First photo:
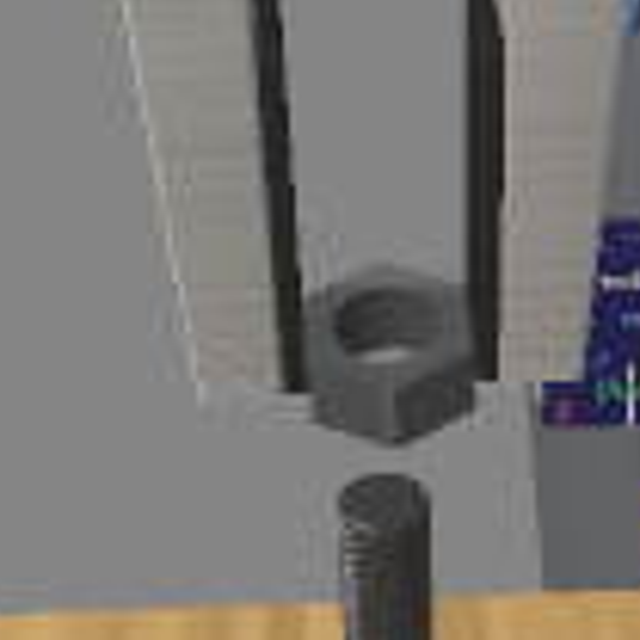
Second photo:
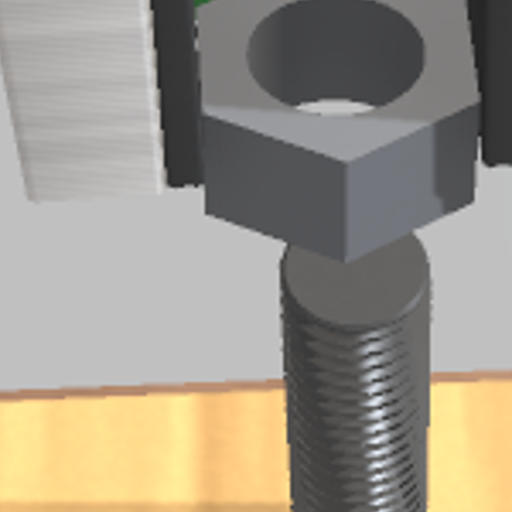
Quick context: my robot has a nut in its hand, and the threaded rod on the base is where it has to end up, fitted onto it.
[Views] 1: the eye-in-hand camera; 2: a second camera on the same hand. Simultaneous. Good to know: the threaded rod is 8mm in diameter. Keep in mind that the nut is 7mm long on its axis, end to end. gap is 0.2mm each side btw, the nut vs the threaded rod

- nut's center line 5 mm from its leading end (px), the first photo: [387, 340]
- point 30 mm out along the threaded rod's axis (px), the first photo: [371, 185]
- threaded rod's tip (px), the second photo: [355, 267]
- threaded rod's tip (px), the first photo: [383, 500]
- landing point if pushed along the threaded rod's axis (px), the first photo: [394, 489]
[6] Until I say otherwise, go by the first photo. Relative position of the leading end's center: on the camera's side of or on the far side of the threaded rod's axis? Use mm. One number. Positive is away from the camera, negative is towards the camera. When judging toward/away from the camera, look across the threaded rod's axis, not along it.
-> 1
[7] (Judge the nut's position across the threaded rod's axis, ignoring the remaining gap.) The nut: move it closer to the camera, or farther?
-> Closer
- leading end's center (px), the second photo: [334, 159]
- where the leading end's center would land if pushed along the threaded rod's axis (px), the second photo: [337, 288]
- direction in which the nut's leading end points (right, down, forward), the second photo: [0.02, 0.67, 0.74]
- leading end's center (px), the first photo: [391, 385]
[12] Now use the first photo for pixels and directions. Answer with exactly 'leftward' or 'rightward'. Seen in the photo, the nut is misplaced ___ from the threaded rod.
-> rightward
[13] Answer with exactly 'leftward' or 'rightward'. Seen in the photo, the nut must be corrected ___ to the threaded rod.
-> leftward
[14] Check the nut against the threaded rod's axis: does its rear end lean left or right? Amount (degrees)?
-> 2° left
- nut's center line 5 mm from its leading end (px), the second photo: [335, 82]
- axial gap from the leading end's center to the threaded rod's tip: 11 mm
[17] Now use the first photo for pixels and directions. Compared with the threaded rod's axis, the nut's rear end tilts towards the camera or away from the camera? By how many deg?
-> 9° towards
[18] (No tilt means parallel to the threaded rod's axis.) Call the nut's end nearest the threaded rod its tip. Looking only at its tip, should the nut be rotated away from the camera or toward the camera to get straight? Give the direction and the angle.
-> Toward the camera, 9°
